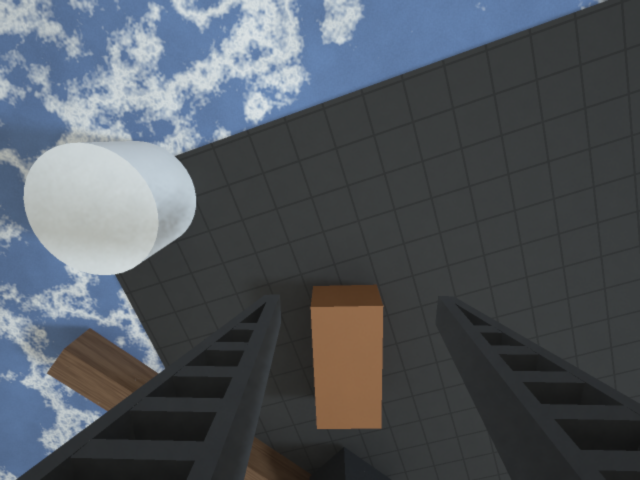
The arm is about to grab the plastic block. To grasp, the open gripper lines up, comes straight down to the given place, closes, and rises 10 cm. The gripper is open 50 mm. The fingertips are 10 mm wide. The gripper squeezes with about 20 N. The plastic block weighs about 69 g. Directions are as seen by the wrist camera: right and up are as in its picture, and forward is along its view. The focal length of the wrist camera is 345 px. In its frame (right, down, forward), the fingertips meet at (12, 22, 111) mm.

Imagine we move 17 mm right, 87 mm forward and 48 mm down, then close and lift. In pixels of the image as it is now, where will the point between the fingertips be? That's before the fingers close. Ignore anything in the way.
(370, 362)

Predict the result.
A finger hits the plastic block on the way in.

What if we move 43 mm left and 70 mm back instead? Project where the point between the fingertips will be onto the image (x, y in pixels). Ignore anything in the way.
(54, 429)

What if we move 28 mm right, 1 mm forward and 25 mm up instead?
(444, 232)

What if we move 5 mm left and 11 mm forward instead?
(341, 303)

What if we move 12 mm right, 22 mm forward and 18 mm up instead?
(382, 252)

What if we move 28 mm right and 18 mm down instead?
(444, 365)

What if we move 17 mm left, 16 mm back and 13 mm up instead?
(304, 275)

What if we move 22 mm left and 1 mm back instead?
(288, 309)

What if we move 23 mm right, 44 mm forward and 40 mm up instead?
(397, 200)
